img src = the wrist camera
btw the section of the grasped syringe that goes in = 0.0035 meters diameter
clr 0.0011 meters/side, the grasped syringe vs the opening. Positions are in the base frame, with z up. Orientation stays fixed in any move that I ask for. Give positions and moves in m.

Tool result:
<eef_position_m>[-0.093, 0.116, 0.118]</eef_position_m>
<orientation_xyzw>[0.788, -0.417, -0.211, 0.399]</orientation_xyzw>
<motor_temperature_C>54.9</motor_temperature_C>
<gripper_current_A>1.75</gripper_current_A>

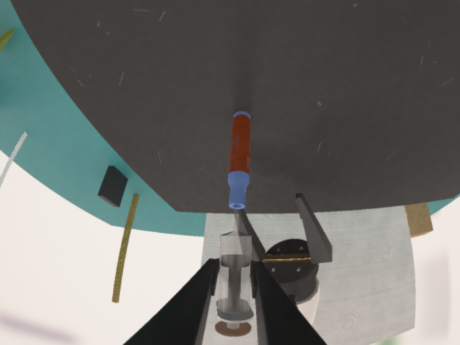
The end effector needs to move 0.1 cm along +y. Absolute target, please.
[-0.093, 0.117, 0.118]
